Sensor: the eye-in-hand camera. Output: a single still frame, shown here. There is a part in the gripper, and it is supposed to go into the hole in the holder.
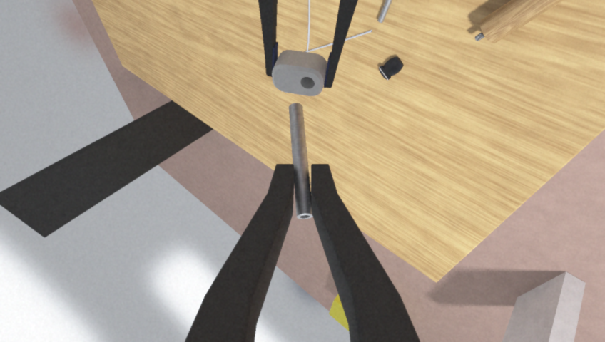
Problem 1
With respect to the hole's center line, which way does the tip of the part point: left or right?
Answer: left
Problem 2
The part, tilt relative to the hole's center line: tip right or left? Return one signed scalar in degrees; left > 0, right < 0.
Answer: 18.9
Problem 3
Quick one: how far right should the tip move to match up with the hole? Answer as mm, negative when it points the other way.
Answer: 1.9
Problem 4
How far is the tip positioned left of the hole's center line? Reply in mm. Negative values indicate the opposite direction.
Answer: 1.9
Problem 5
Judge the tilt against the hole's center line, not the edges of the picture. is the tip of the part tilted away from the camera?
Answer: no
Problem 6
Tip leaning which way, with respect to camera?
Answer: Toward the camera.
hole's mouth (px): (307, 82)
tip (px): (295, 107)
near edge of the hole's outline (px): (309, 77)
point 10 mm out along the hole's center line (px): (303, 94)
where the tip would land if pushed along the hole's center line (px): (304, 82)
